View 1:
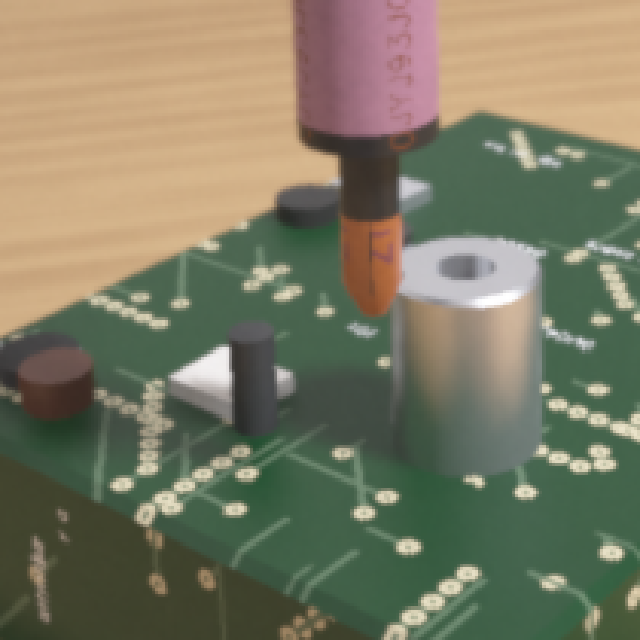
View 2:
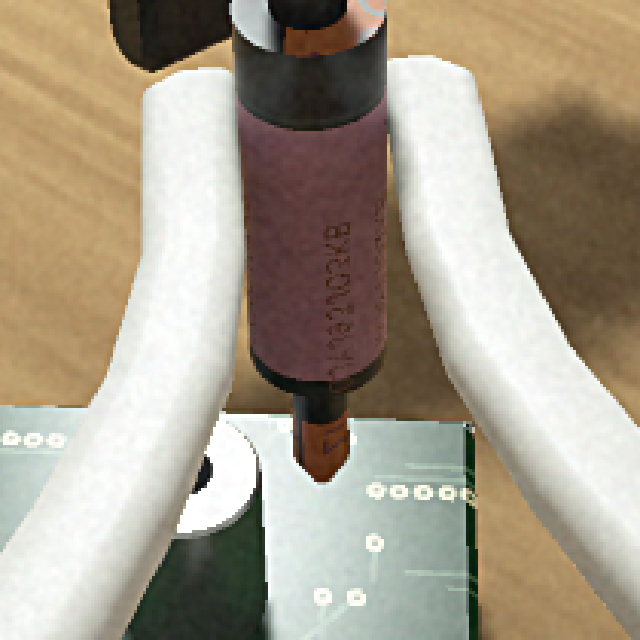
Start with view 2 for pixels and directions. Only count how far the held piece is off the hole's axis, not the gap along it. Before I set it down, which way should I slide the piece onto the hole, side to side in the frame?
Left
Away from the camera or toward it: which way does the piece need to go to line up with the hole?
away
